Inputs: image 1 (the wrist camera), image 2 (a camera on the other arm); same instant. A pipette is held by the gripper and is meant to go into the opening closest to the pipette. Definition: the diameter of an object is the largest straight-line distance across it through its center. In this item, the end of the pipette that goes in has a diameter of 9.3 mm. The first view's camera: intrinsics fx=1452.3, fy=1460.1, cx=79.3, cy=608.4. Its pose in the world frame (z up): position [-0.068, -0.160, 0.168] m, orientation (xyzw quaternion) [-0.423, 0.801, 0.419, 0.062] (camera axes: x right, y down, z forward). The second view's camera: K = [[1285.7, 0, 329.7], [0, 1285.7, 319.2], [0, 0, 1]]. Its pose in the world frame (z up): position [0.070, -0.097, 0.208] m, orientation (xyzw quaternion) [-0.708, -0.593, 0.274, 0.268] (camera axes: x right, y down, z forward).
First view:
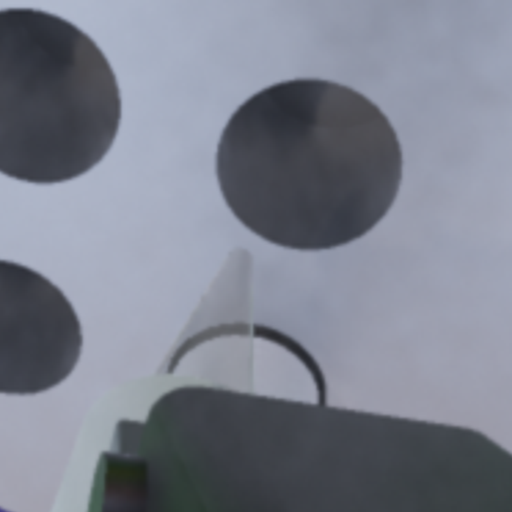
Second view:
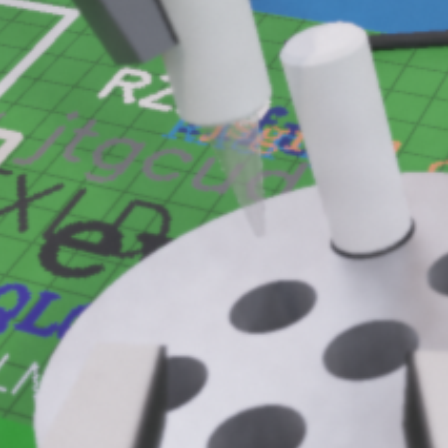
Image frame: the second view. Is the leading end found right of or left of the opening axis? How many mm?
right, 1.8 mm
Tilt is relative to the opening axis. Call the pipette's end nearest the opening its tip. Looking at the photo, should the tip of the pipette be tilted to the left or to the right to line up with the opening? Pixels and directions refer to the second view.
To the right.
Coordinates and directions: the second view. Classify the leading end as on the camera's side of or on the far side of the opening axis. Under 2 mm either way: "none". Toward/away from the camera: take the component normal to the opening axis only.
camera's side
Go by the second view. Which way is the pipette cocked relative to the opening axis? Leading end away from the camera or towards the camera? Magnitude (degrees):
towards, 1°
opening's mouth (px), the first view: (307, 168)
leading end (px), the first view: (240, 258)
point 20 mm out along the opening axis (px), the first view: (275, 302)
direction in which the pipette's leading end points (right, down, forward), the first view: [0.23, -0.73, 0.64]
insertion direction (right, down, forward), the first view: [0.23, -0.70, 0.68]
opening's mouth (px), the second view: (272, 306)
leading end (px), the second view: (260, 234)
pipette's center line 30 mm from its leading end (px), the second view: (213, 59)
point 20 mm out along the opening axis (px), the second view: (239, 205)
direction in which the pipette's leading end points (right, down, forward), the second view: [0.20, 0.82, 0.53]
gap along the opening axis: 15.4 mm
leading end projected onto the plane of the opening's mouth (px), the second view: (285, 311)
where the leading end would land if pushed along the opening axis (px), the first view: (267, 158)
